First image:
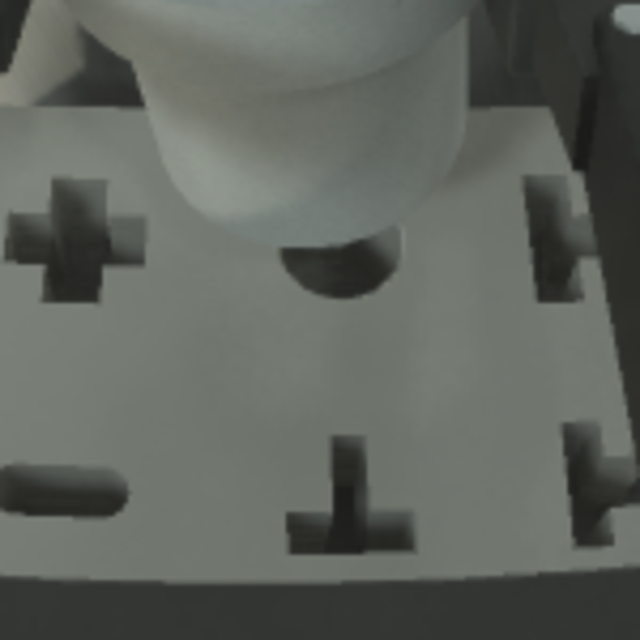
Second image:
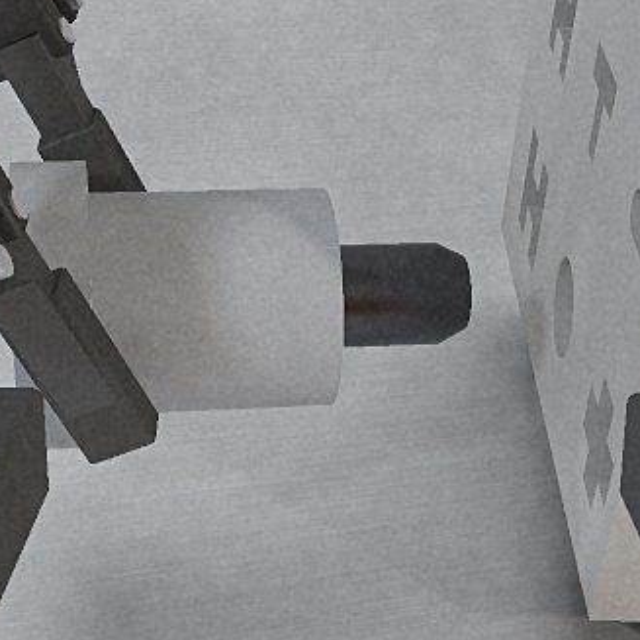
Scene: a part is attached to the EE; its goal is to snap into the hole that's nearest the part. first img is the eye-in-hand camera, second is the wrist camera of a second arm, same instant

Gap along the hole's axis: 19.5 mm

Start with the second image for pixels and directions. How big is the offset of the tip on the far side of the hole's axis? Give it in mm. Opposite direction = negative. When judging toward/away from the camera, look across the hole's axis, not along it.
-5.5

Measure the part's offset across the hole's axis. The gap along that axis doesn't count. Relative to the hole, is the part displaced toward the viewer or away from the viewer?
Toward the viewer
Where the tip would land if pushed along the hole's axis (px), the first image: (318, 269)
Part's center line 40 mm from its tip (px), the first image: (300, 40)
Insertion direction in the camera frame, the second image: [1.00, 0.03, 0.09]

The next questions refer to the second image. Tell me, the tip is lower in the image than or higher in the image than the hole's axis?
Higher

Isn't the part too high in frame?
Yes

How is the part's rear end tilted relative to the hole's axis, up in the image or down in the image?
Down

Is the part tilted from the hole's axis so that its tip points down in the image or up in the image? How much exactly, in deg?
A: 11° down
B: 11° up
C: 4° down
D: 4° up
D
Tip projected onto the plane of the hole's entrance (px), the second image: (568, 296)
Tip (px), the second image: (462, 292)
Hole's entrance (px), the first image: (340, 241)
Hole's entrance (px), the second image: (561, 308)

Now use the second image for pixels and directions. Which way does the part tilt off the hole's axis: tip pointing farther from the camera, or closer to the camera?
Farther
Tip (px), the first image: (325, 208)
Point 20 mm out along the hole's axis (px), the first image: (348, 176)
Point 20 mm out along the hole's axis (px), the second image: (455, 303)
